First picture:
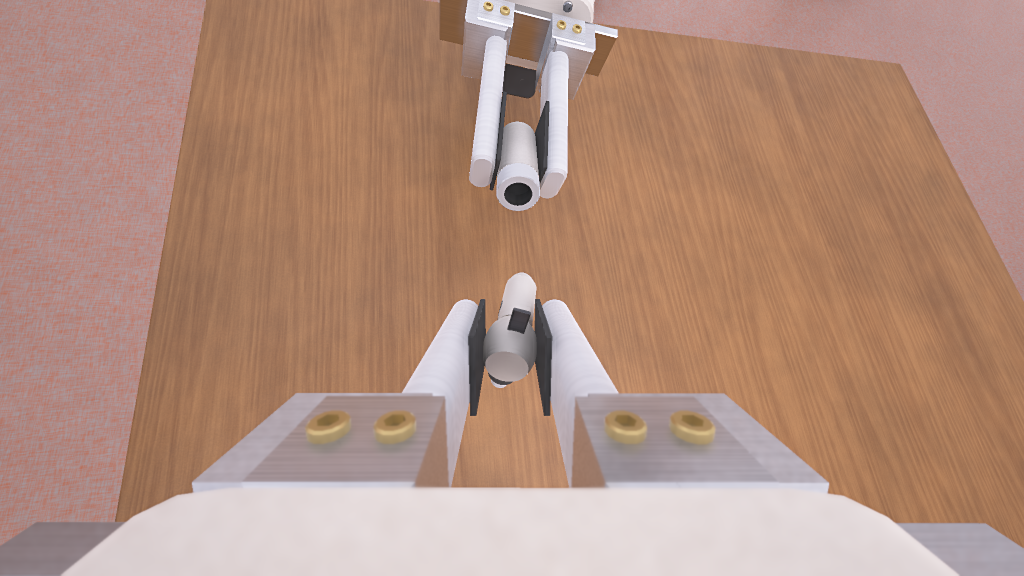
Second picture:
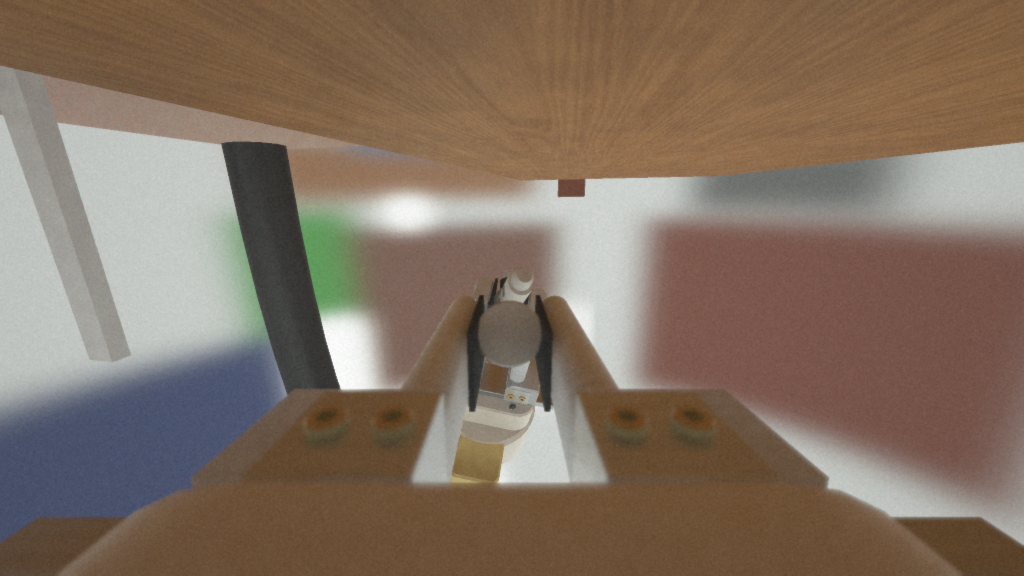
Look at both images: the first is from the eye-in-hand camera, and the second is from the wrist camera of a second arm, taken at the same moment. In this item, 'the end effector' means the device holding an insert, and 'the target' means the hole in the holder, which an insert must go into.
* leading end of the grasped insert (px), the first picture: (522, 279)
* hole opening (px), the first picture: (518, 194)
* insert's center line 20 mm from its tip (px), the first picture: (517, 308)
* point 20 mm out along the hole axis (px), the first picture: (519, 227)
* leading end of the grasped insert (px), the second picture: (524, 275)
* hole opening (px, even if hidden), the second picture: (509, 329)
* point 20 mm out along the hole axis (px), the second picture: (509, 328)
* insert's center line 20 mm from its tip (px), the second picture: (516, 289)
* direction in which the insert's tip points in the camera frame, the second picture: [0.18, -0.37, -0.91]
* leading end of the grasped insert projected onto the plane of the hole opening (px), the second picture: (527, 267)
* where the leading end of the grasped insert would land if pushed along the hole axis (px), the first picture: (521, 239)
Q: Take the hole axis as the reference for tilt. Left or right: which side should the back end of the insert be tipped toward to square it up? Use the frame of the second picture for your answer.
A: Right
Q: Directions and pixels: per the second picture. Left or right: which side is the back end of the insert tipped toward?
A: Left
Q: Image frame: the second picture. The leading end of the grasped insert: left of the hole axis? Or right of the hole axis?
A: right
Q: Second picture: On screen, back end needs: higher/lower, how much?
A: Higher, 15°
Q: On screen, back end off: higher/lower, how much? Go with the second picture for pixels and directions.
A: Lower, 15°
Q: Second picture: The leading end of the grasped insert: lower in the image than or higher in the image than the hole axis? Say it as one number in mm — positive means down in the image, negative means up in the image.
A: -25.2
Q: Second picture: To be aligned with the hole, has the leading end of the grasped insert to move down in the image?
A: yes
